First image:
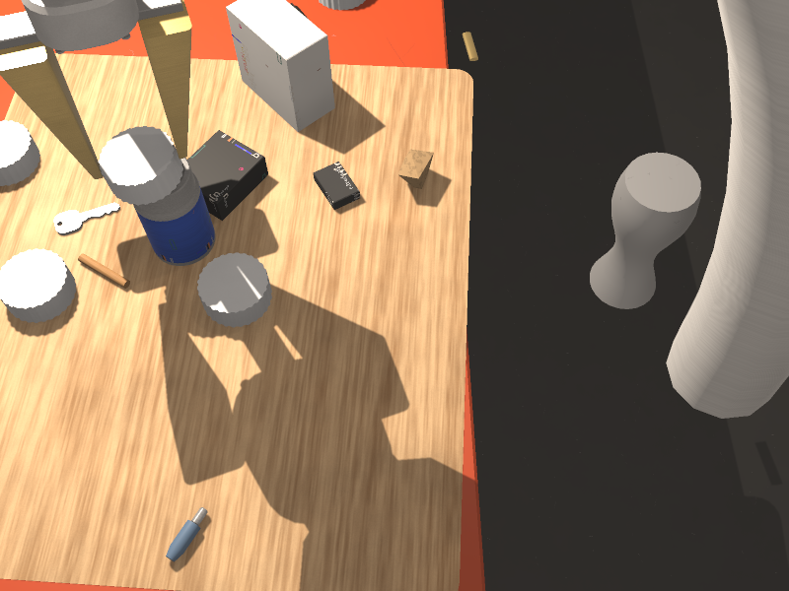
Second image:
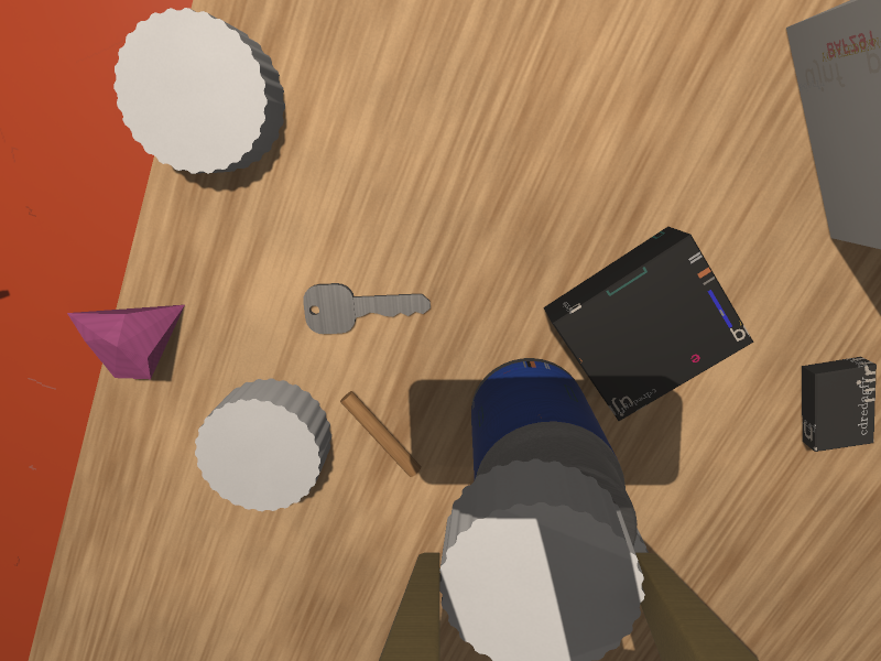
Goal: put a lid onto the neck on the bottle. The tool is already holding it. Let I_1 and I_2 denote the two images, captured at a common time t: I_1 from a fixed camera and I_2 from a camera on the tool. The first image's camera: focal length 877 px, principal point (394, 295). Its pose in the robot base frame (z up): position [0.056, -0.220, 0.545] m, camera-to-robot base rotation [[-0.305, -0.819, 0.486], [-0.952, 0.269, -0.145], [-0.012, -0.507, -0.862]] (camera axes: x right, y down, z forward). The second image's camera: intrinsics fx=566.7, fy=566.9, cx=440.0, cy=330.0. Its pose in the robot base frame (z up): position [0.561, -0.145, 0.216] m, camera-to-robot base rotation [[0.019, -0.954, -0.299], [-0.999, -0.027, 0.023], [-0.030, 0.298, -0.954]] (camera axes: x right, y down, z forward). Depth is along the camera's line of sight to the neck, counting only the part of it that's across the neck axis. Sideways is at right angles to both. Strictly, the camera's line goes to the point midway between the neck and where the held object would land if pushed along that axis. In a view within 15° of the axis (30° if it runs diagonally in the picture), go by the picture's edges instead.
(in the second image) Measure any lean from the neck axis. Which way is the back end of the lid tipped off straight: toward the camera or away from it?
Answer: The back end is tipped toward the camera.

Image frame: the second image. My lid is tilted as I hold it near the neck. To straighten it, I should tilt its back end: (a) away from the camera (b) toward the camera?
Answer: a

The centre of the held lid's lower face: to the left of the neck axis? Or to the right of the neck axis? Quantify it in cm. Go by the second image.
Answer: Left, 0.75 cm

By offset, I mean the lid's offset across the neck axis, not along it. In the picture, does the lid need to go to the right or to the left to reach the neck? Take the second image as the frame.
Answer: It needs to go to the right.
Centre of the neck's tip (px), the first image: (158, 173)
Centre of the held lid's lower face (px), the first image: (146, 174)
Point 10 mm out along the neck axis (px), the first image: (154, 163)
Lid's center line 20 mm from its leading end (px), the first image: (136, 155)
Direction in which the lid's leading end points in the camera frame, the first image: [0.08, 0.50, 0.86]
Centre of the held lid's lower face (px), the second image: (534, 538)
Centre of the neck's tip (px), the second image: (560, 533)
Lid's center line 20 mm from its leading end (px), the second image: (539, 590)
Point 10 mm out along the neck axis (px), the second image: (567, 557)
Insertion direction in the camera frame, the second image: [0.03, -0.30, 0.95]
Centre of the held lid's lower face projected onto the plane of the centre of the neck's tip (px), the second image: (533, 534)
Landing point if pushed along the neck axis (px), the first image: (147, 176)
